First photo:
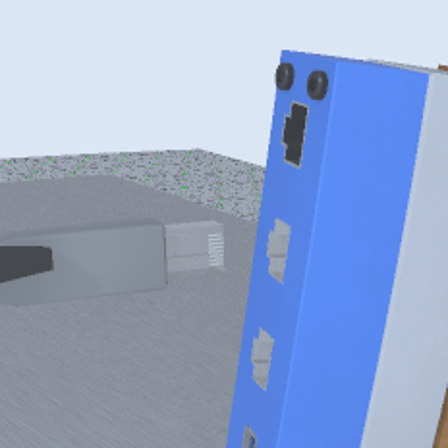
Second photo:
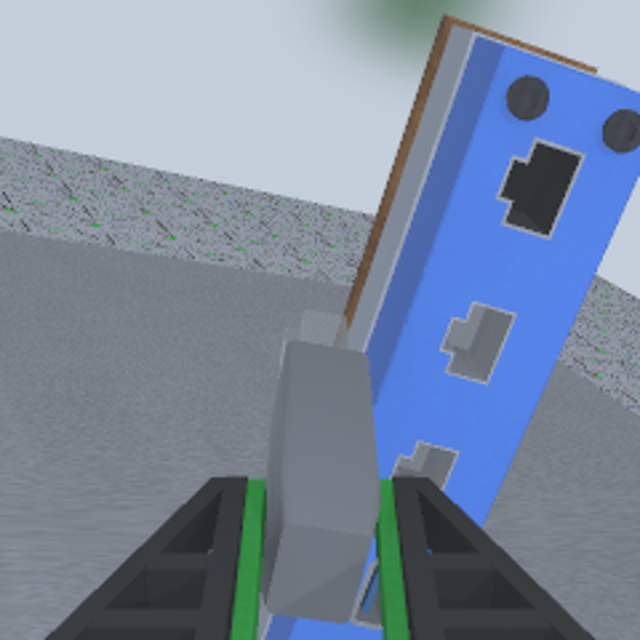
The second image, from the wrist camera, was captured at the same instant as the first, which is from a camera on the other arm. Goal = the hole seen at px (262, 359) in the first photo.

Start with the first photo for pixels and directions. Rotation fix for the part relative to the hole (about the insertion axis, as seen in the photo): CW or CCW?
CW
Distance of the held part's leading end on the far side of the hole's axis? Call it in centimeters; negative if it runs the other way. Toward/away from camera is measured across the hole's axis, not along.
1.76
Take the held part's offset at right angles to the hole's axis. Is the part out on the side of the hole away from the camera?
Yes
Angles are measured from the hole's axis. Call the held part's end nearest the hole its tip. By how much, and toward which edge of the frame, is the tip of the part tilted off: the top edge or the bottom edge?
6° toward the top edge
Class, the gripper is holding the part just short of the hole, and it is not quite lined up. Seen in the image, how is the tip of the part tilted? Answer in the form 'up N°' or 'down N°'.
up 6°
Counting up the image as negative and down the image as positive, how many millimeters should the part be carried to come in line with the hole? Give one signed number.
+26.2 mm
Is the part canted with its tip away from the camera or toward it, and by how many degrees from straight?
Tip toward the camera, 3°
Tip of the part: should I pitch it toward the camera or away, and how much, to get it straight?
Away, 3°
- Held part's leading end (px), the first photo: (220, 246)
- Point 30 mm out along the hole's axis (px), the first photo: (132, 362)
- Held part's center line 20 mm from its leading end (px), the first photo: (139, 254)
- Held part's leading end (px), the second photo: (318, 345)
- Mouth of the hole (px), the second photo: (426, 477)
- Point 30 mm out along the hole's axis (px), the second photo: (456, 573)
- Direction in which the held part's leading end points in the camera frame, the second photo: [0.00, -0.56, 0.83]
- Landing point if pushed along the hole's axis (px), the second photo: (317, 339)
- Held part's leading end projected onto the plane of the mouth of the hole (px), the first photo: (232, 246)
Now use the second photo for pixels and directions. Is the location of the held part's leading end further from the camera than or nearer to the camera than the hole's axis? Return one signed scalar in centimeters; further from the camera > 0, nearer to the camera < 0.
-2.92
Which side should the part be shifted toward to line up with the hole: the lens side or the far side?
the far side
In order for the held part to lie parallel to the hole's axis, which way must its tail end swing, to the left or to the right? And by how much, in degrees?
4° right
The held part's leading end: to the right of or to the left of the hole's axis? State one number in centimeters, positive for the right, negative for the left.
-1.19
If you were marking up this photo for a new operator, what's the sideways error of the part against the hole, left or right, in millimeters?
Left, 11.9 mm
